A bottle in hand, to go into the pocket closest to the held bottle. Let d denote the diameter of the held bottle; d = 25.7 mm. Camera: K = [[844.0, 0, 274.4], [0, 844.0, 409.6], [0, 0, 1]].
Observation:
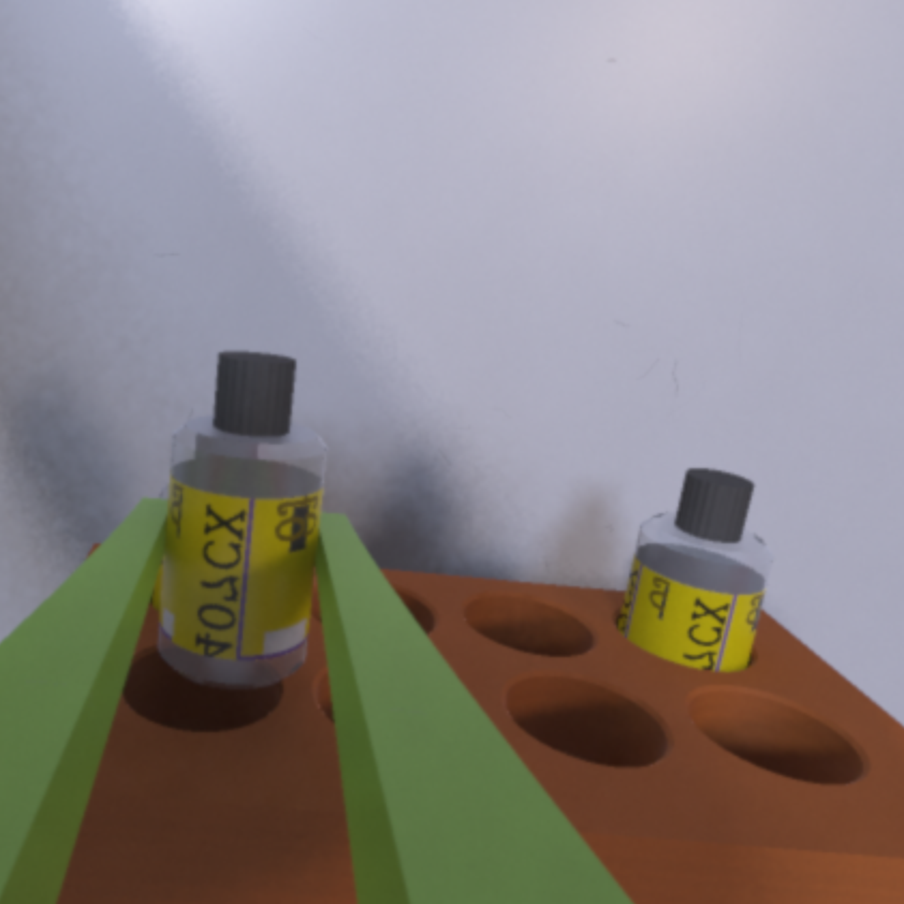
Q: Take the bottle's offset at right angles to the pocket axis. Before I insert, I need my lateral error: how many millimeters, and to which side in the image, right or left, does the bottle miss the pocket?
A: 4.9 mm, right

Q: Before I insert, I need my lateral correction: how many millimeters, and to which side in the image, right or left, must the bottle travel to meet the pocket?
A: 4.9 mm, left

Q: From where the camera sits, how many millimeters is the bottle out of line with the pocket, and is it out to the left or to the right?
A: 4.9 mm, to the right

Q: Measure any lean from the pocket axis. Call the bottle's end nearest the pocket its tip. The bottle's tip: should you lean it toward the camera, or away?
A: away
